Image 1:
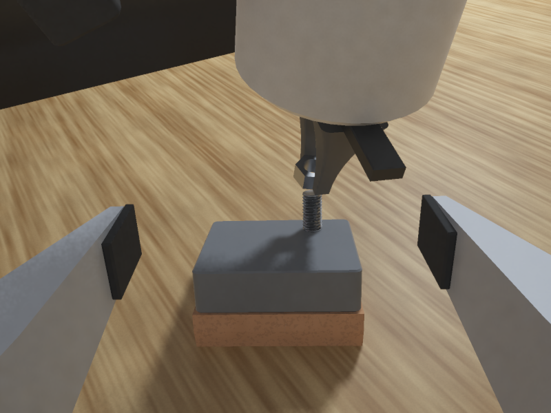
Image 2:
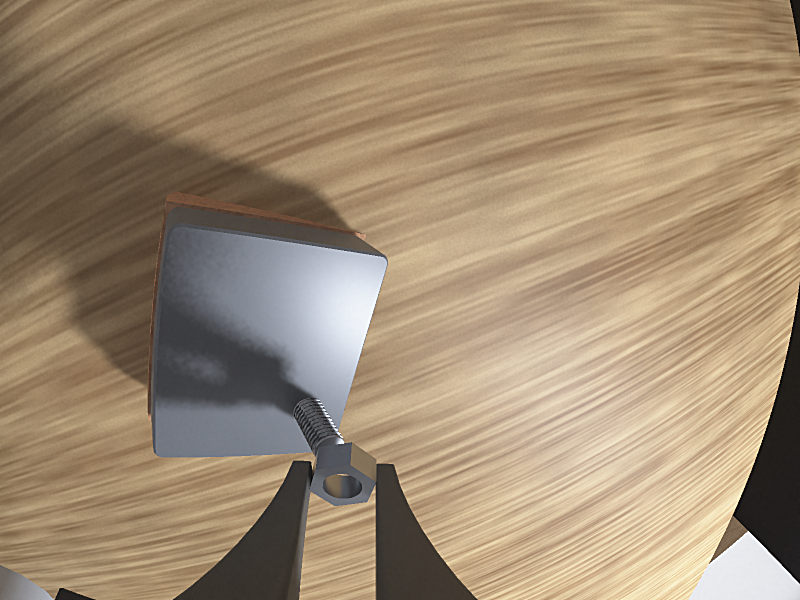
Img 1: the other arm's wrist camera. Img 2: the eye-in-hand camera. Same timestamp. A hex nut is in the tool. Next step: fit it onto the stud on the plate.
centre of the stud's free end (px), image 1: (312, 192)
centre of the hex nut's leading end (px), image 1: (311, 179)
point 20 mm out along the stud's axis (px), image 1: (311, 153)
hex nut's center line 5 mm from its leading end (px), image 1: (313, 171)
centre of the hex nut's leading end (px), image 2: (343, 463)
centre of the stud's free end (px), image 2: (329, 448)
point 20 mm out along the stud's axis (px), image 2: (359, 498)
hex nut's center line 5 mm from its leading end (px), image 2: (342, 476)
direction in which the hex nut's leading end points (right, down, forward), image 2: [-0.04, -0.44, 0.90]
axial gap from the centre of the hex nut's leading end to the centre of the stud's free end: 6.6 mm
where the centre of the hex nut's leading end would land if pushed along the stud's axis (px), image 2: (334, 448)
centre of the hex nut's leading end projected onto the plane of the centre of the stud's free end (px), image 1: (311, 191)
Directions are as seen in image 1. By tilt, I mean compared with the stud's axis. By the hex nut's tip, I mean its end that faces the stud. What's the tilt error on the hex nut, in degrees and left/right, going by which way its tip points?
8° left
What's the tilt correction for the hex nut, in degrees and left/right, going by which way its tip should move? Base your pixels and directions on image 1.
8° right
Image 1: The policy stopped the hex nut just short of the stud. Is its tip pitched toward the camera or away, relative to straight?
Its tip is pitched away from the camera.
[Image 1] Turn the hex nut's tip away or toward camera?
toward
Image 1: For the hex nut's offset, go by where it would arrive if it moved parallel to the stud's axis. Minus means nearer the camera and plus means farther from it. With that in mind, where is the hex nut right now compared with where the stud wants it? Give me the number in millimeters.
+1.6 mm
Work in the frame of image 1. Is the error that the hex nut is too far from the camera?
Yes
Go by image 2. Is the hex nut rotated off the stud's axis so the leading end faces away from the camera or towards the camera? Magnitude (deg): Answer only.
away, 8°
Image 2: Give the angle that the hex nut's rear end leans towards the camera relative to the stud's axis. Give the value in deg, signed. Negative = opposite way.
+8
